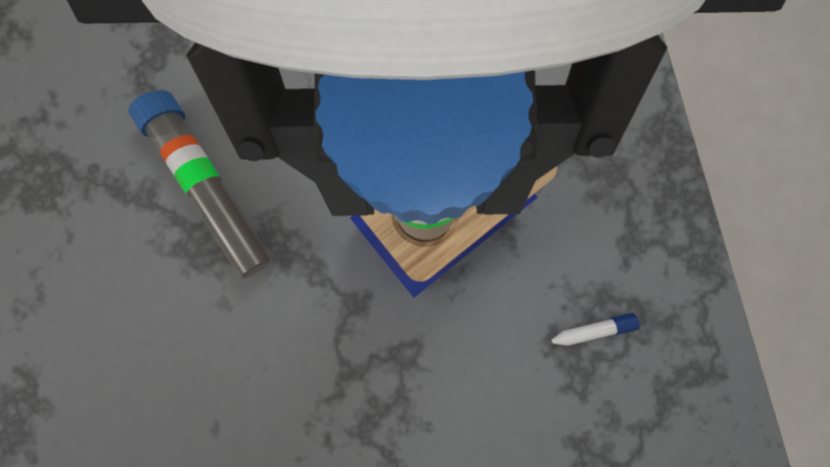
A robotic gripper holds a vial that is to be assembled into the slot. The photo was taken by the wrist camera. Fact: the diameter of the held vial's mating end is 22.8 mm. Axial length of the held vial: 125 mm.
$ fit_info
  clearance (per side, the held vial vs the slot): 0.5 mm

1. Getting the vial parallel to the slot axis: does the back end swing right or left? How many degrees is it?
right, 2 deg
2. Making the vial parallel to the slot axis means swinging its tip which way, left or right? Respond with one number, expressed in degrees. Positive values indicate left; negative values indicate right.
2
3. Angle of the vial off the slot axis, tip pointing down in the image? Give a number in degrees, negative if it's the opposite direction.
0
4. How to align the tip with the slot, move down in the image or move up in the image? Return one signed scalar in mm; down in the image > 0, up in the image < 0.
0
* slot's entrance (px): [425, 212]
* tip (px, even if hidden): [425, 211]
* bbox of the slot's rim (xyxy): [396, 184, 454, 241]
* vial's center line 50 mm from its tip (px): [425, 192]
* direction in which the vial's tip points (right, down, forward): [0.02, 0.06, 1.00]
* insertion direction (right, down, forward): [-0.01, 0.07, 1.00]
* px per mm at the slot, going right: 2.5
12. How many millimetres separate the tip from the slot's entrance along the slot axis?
Can't tell exactly when looking along the axis: about 0 to 17 mm. A look from the side would help.
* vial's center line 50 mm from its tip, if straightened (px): [431, 191]
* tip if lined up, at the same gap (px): [425, 211]
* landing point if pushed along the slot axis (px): [425, 212]
